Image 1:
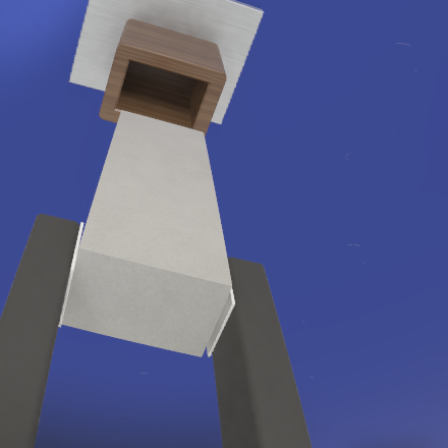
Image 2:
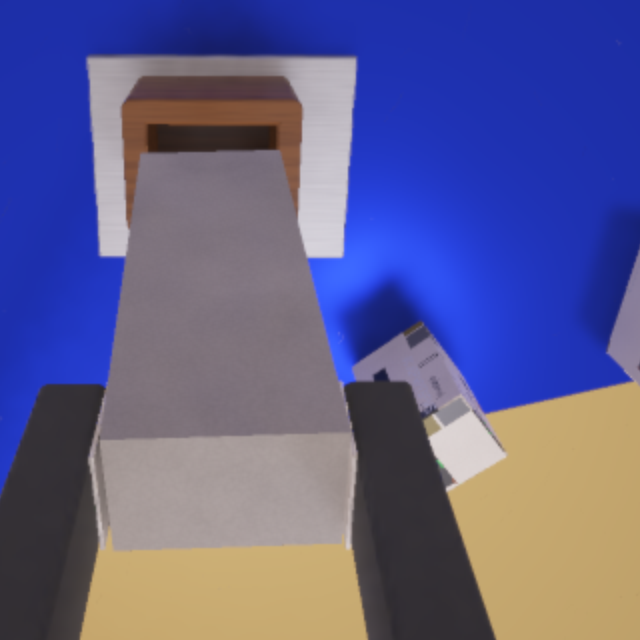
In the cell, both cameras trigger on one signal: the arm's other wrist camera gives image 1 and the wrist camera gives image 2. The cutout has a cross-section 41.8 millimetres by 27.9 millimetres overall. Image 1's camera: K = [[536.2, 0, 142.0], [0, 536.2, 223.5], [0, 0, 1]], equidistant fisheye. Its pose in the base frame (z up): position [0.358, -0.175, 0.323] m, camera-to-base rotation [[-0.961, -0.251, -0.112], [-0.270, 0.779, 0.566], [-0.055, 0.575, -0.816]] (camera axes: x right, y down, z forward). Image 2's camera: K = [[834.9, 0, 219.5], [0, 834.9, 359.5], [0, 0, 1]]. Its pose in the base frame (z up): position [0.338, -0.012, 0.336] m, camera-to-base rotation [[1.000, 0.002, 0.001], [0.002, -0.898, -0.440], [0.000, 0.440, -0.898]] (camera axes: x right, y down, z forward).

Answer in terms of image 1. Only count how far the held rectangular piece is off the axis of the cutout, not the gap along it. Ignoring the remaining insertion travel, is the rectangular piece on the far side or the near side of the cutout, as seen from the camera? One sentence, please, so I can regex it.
It is on the far side.
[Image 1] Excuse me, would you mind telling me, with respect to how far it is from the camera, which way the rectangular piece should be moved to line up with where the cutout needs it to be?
Nearer the camera
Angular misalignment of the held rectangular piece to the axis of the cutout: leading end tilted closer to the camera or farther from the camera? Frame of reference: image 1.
farther
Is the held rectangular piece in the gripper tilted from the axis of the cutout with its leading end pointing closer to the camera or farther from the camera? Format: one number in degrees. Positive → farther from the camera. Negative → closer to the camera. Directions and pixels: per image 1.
8
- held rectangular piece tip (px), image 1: [155, 145]
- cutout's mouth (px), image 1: [161, 96]
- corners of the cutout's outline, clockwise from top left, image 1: [129, 60], [208, 83], [191, 130], [115, 109]
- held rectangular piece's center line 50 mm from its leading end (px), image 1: [152, 190]
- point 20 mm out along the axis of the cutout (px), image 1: [160, 111]
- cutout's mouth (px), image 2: [212, 168]
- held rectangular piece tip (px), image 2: [211, 192]
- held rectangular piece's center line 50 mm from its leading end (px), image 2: [215, 279]
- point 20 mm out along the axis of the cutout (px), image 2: [211, 184]
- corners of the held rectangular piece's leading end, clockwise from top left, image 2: [140, 153], [279, 149], [277, 229], [146, 233]
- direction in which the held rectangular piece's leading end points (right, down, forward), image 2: [-0.03, -0.56, 0.83]
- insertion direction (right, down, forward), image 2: [0.00, -0.44, 0.90]
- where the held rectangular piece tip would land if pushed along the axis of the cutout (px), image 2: [212, 154]
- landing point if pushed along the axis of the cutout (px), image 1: [158, 104]
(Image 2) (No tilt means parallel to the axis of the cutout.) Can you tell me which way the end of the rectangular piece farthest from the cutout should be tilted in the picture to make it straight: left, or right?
Left
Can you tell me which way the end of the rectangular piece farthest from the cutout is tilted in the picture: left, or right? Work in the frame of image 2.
Right
